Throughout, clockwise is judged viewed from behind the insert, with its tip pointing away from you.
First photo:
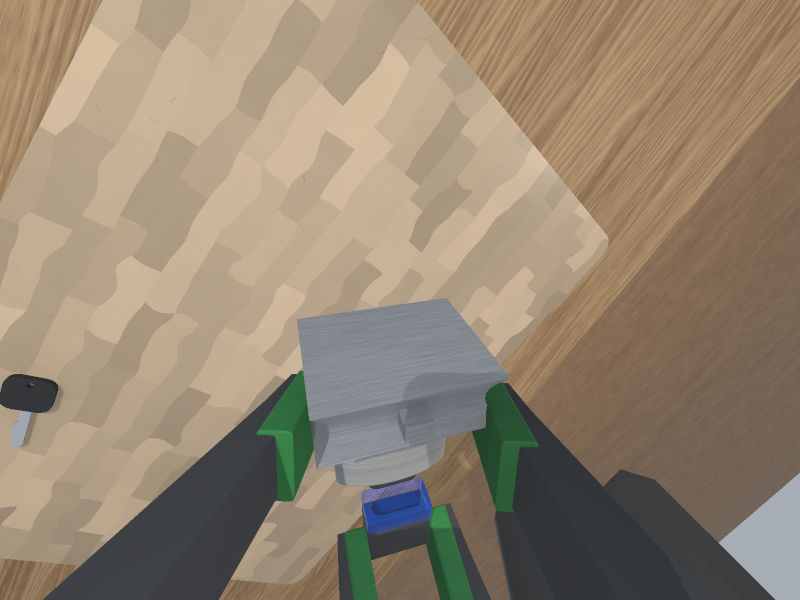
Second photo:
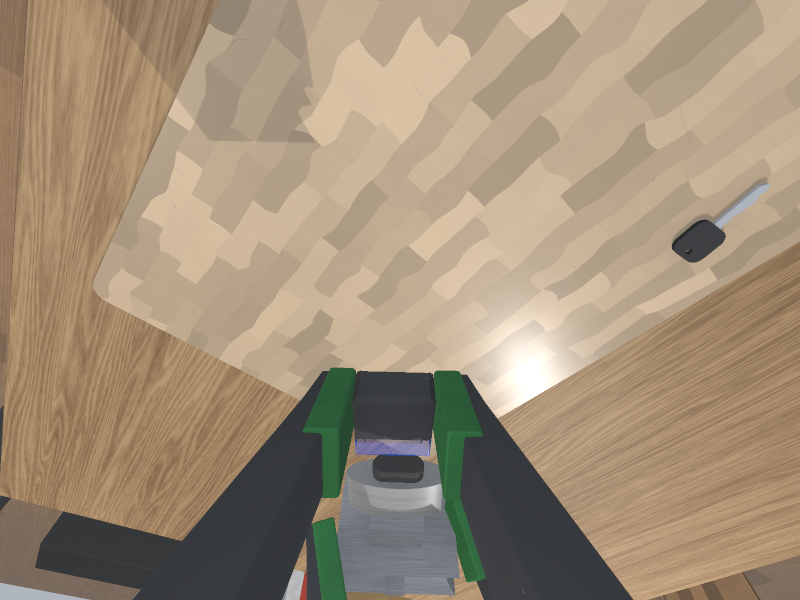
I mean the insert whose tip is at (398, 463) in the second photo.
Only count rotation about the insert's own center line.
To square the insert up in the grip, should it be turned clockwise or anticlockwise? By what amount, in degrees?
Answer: Clockwise, 18.6°
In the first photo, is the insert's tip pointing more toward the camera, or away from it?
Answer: Away
